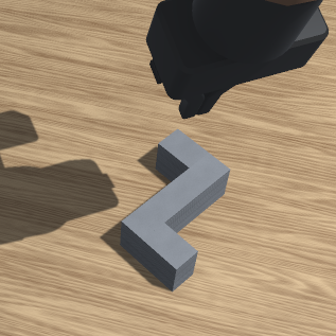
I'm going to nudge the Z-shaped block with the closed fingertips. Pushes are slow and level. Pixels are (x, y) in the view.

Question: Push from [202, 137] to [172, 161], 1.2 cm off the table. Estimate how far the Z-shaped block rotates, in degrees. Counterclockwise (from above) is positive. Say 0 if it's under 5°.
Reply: 14
